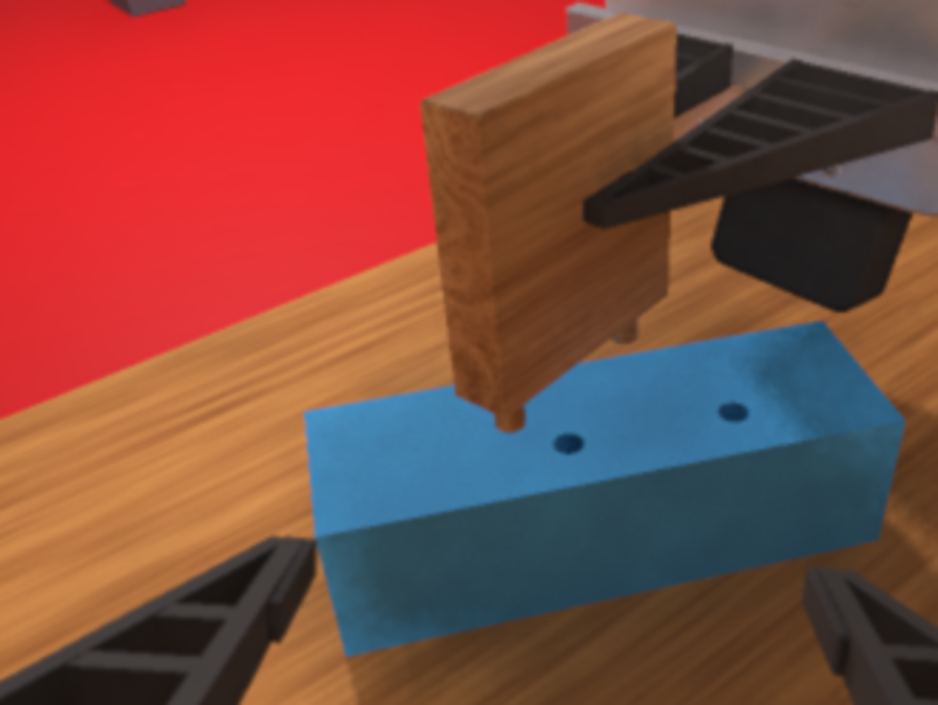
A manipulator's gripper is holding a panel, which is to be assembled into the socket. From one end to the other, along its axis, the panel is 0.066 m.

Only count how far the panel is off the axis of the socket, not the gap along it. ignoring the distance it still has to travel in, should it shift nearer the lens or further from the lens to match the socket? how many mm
further from the lens, 3.5 mm

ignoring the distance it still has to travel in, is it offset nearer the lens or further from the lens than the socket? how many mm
nearer the lens, 3.5 mm

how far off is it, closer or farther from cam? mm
closer, 3.5 mm

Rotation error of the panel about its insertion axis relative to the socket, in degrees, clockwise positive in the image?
-37

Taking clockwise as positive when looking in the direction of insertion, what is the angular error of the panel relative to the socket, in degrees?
-37°

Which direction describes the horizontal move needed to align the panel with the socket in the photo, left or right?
Right
